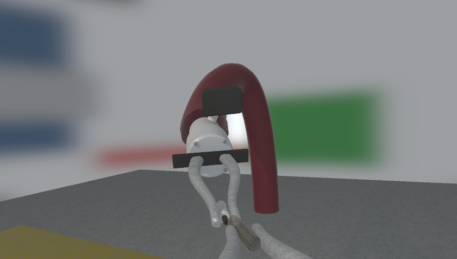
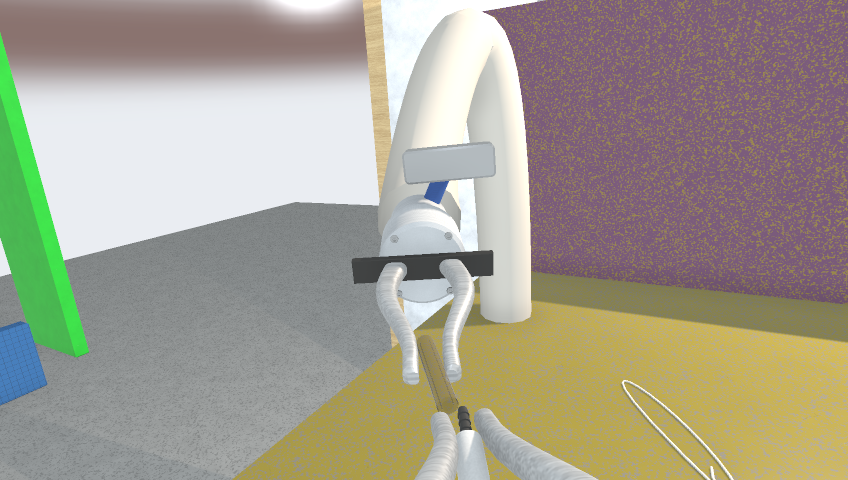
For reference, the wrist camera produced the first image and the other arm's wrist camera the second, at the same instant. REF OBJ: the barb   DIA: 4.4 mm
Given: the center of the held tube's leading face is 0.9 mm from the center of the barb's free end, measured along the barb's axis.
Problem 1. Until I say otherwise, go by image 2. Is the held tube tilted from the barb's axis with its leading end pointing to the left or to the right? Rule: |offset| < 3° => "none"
right
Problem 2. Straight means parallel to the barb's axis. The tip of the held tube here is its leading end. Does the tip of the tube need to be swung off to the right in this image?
No.
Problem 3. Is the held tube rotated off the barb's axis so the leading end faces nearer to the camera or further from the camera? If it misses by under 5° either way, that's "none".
none
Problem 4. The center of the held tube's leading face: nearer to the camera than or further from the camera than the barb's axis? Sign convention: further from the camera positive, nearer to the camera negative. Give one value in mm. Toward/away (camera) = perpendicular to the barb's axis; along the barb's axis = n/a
-1.8
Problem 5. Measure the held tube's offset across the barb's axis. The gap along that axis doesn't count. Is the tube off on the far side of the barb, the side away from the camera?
No
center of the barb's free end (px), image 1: [226, 222]
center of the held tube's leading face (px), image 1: [233, 220]
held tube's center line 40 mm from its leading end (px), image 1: [250, 240]
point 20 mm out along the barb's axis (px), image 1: [228, 231]
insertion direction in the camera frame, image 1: [-0.08, 0.06, 0.99]
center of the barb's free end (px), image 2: [462, 409]
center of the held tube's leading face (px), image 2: [447, 405]
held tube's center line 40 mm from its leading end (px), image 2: [427, 349]
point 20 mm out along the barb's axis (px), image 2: [457, 376]
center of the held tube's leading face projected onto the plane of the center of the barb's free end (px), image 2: [447, 407]
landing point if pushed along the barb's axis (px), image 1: [233, 220]
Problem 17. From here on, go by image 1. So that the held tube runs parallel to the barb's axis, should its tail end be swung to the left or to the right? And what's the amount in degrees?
left, 8°
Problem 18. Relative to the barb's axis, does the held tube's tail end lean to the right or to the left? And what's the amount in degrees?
right, 8°
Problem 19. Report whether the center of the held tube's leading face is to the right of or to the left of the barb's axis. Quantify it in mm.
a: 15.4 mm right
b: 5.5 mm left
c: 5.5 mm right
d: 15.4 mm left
c
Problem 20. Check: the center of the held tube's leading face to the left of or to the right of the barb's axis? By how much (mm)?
right, 5.5 mm
